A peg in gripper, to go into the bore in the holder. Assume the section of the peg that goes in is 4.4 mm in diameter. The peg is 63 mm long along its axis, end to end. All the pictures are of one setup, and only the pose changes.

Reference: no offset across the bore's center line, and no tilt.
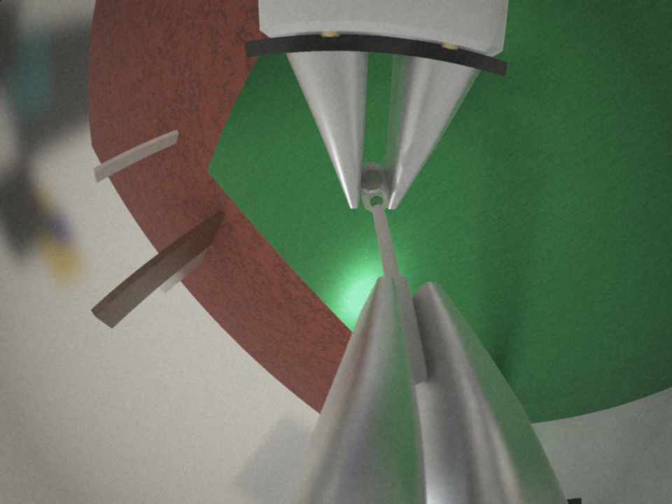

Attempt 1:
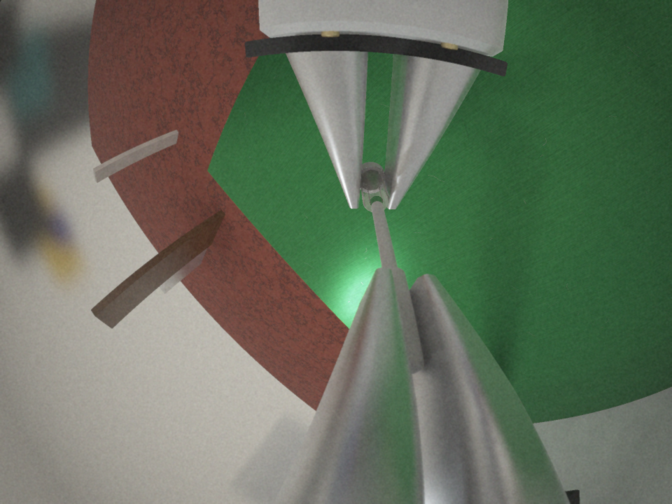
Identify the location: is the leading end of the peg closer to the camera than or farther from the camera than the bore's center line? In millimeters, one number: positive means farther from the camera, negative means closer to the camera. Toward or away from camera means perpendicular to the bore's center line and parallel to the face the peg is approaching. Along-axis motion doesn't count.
0
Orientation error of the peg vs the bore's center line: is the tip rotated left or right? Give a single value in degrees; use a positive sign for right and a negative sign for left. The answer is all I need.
0
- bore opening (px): [376, 201]
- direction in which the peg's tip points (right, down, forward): [0.00, -0.67, 0.74]
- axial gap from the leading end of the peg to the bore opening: 3 mm

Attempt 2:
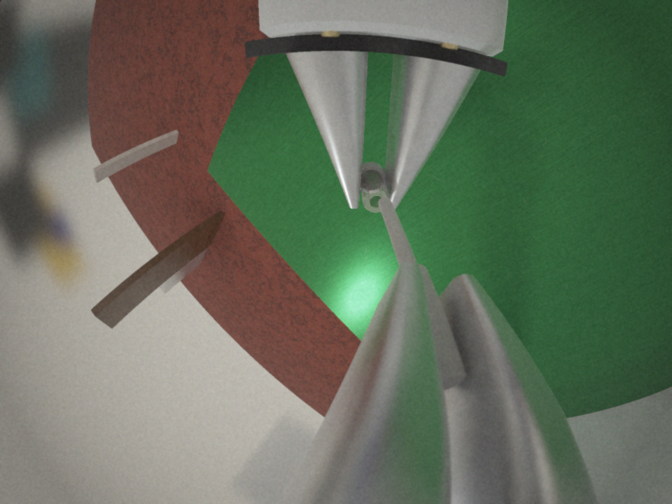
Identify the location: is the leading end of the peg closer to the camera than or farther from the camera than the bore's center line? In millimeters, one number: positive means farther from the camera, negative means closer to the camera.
-5
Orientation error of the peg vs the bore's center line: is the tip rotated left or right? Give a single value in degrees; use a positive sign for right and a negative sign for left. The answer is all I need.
-3
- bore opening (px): [376, 201]
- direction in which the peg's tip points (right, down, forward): [-0.04, -0.63, 0.77]
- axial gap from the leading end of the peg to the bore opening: 10 mm

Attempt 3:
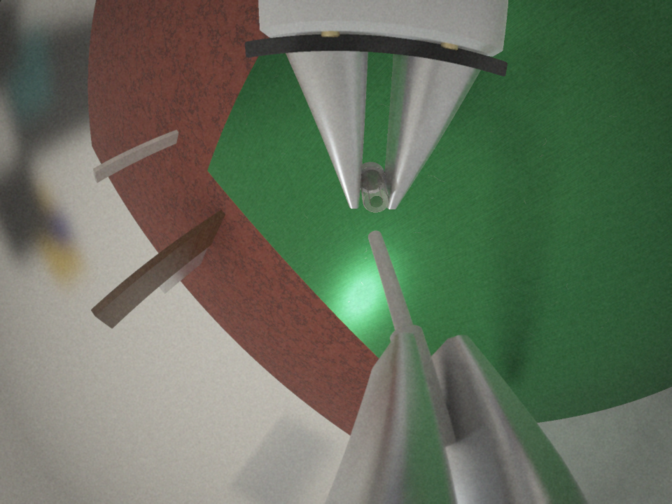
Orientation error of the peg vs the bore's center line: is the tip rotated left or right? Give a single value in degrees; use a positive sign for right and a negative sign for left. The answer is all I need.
-6
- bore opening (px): [376, 201]
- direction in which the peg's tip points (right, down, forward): [-0.11, -0.67, 0.73]
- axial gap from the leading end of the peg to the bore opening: 20 mm

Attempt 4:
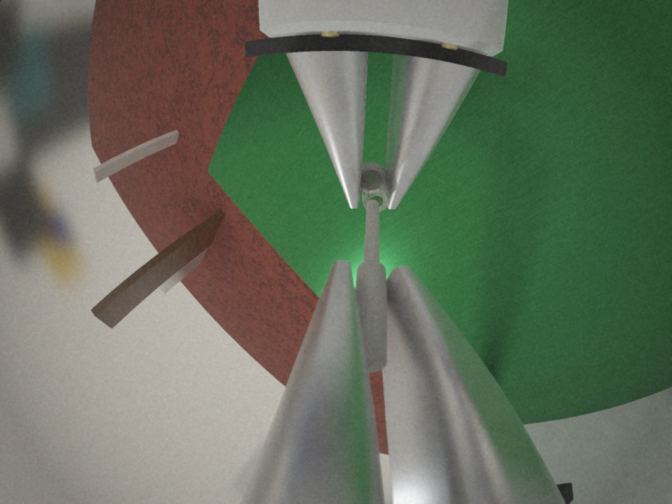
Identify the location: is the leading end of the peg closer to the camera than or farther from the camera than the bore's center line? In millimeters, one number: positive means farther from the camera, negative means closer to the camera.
-1
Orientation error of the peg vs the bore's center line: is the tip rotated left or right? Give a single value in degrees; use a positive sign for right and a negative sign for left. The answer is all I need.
6
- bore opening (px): [376, 201]
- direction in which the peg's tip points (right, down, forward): [0.11, -0.64, 0.76]
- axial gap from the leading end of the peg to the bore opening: 3 mm

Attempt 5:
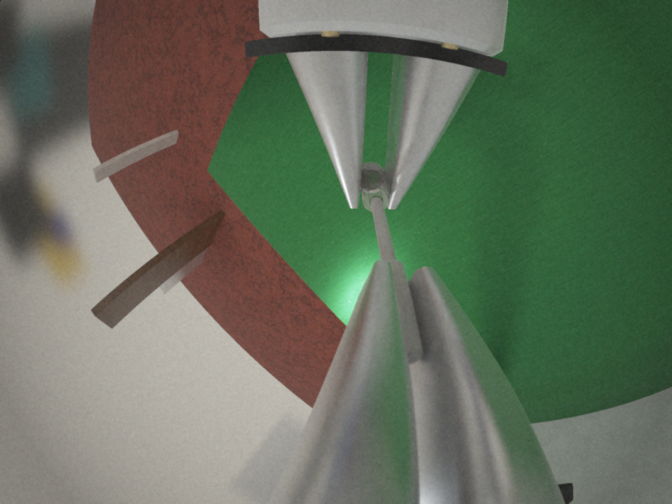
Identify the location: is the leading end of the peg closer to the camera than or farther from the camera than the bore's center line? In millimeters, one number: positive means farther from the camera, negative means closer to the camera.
0
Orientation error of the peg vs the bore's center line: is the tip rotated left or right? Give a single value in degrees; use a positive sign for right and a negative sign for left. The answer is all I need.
0
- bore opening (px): [376, 201]
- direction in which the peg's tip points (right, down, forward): [0.00, -0.67, 0.74]
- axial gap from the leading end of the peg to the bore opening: 0 mm

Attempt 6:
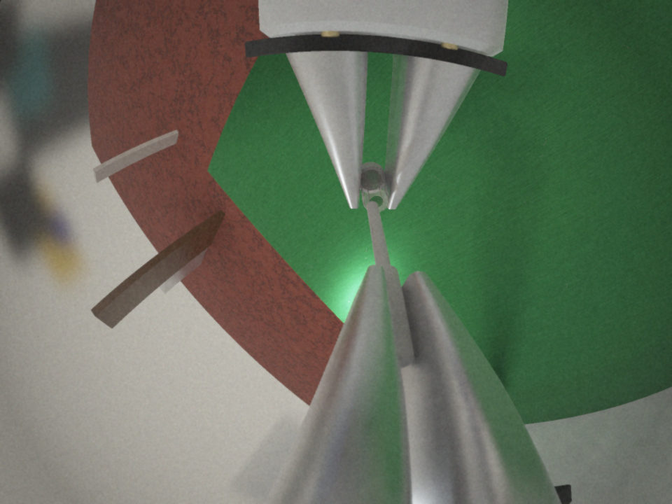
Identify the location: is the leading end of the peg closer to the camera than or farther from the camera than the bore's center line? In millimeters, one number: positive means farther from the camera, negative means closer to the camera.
1
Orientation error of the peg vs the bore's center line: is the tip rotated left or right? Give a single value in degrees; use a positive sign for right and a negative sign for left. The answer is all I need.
0
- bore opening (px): [376, 201]
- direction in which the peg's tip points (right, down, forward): [0.00, -0.67, 0.74]
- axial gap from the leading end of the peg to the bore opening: 0 mm

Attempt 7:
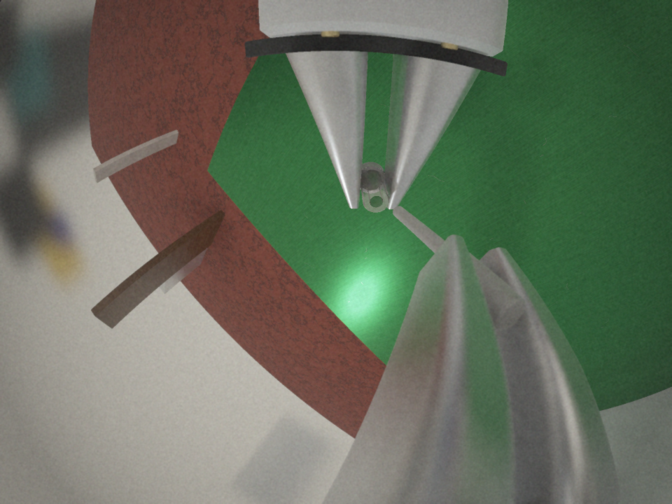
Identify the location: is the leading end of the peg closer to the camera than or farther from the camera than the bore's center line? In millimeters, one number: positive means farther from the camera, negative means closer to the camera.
4
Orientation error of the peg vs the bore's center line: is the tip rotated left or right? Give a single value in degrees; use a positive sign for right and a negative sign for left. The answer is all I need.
-14
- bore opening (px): [376, 201]
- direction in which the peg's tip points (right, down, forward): [-0.16, -0.44, 0.88]
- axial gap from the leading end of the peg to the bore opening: 4 mm
